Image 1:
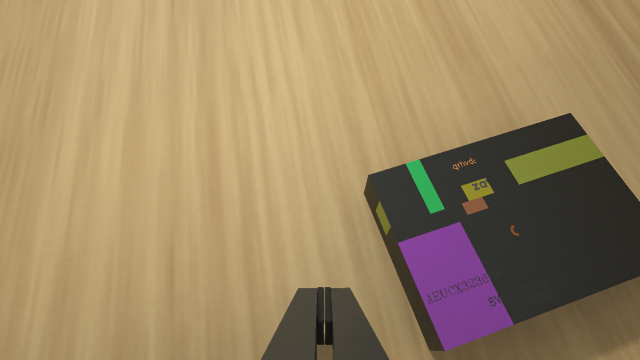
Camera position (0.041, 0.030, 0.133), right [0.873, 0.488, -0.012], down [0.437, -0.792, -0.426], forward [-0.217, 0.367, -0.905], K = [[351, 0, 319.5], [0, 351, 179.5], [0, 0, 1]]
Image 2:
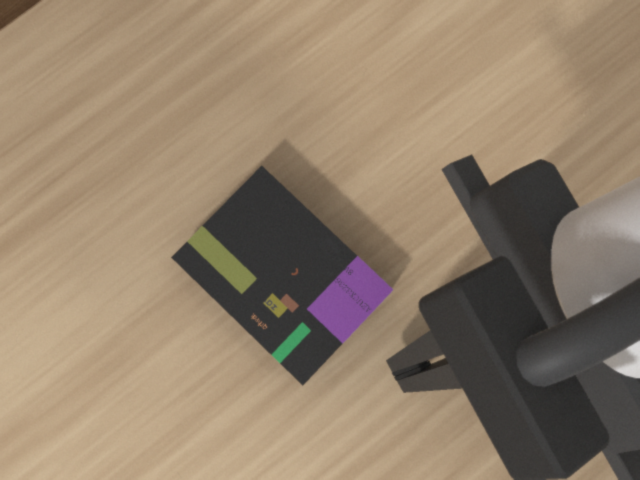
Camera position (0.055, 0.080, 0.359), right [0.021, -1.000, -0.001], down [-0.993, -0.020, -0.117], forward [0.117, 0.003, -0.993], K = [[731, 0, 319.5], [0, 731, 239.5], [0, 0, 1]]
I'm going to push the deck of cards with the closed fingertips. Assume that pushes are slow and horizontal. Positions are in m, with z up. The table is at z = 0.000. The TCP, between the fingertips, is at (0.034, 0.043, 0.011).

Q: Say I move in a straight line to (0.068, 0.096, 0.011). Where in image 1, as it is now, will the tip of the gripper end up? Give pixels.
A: (476, 211)

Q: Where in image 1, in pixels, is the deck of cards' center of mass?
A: (505, 222)

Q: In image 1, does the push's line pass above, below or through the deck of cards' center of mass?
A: Above it

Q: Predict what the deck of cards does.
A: It slides, and turns clockwise by about 10° (seen from above).
